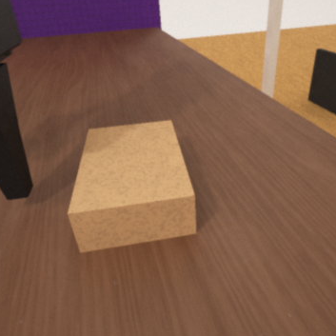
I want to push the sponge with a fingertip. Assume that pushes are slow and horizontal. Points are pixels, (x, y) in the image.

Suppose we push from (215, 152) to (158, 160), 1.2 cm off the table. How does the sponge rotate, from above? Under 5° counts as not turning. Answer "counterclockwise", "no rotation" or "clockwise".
counterclockwise
